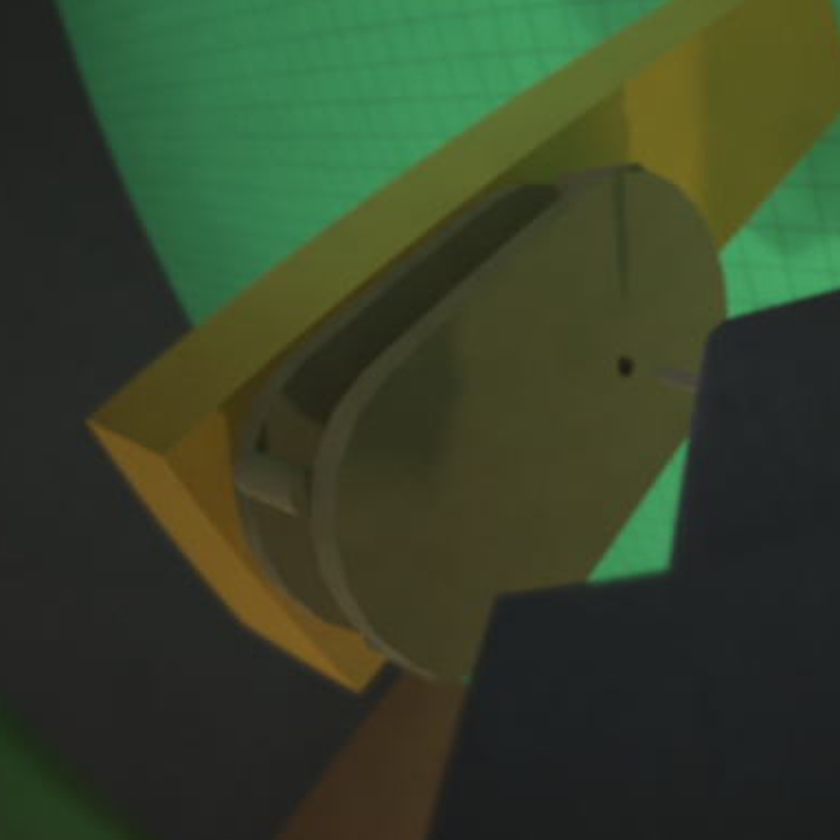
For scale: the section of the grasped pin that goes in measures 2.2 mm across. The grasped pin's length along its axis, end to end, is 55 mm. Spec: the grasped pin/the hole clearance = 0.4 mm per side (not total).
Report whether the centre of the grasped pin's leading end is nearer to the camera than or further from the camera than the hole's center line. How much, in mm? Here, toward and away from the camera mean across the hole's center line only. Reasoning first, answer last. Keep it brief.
Tip at (652, 369), hole at (625, 365)
Gap along the axis ≈ 4.6 mm
Pushed straight in, it lands at (625, 368)
Its miss has a component of 0.6 px nearer to the camera
Scale that way ≈ 5.03 px/mm
Offset = 0.6 / 5.03 = 0.1 mm
Answer: Nearer, 0.1 mm
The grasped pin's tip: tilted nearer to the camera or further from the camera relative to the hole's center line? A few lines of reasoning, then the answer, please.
Tip at (652, 369)
10 mm back along its center line: (706, 384)
If it were straight, that would be at (717, 371)
The difference has a component of 9.3 px nearer to the camera
At about 4.85 px/mm, that's 9.3 / 4.85 = 1.9 mm
Its back end leans asin(1.9 / 10) = 11° that way, so its tip points further from the camera
Answer: Further
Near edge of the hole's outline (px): (617, 365)
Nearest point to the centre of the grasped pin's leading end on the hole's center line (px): (653, 366)
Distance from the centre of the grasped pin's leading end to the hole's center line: 0.4 mm
